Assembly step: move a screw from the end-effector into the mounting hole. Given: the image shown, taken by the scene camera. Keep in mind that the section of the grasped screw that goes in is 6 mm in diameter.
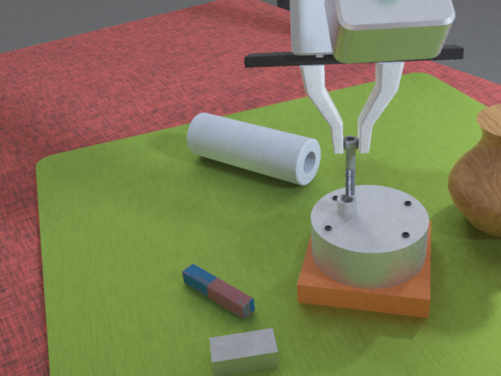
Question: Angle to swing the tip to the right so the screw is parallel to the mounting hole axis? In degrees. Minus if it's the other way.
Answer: 0

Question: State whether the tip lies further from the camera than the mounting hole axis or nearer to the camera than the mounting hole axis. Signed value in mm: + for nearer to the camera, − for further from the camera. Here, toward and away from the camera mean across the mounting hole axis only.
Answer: -2

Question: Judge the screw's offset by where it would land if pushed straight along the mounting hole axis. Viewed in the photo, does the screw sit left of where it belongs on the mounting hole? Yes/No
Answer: No

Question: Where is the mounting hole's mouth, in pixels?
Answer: (346, 198)

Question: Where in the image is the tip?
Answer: (350, 194)

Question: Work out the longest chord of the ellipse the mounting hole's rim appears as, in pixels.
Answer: 12

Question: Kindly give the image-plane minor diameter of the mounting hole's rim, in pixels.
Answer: 7

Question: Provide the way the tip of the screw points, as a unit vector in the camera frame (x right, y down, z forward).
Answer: [0.08, 0.84, 0.54]

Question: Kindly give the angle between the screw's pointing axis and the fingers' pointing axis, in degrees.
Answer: 14

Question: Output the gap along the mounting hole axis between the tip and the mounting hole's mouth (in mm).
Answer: 2

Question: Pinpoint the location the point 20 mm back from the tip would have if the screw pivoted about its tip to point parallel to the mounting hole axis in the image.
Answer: (350, 166)

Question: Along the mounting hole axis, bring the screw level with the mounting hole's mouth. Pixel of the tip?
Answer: (350, 196)

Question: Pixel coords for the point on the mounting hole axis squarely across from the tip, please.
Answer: (346, 196)
